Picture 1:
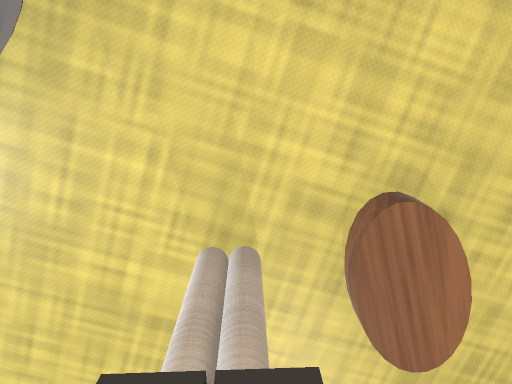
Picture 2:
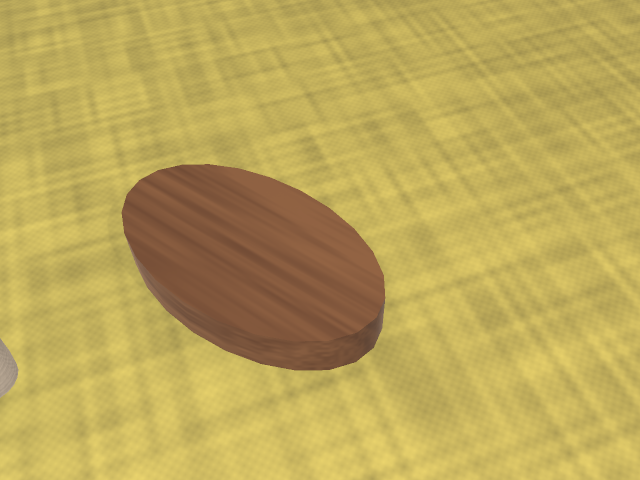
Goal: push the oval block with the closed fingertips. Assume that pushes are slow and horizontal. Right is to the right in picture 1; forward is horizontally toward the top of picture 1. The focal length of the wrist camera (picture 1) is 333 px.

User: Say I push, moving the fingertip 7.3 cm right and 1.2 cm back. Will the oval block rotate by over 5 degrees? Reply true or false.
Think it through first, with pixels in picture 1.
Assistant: The push goes from [228, 264] to [388, 285].
In picture 1, it goes mostly right.
The center of mass is at [405, 285].
The push's line passes through the center of mass.
Pushing right, through the center of mass, slides it with almost no turn.
Answer: false
